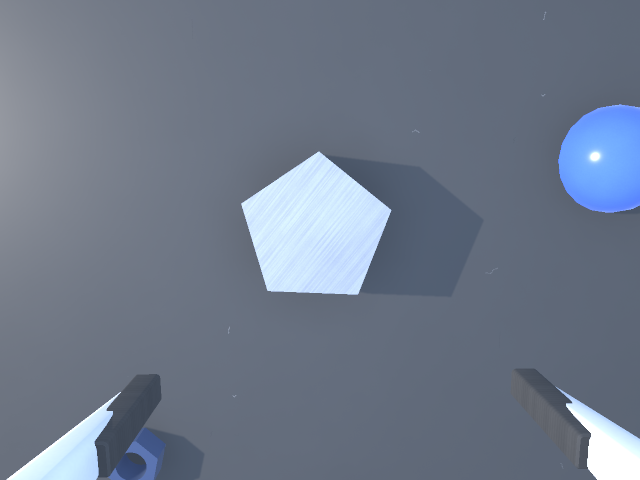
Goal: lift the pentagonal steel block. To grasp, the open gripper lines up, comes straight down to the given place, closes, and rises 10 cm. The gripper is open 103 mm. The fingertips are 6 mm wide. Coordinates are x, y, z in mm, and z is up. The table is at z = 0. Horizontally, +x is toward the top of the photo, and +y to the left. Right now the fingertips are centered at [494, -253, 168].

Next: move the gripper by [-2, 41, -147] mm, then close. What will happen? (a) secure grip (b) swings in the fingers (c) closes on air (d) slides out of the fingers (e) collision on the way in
e

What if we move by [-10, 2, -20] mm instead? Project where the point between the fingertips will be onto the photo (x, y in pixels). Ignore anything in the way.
[326, 386]

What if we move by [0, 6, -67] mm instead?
[316, 314]

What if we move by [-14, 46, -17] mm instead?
[196, 401]

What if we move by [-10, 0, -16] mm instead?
[334, 391]

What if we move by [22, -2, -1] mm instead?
[342, 309]

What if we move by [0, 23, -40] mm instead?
[271, 336]

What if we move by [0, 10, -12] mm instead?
[303, 367]
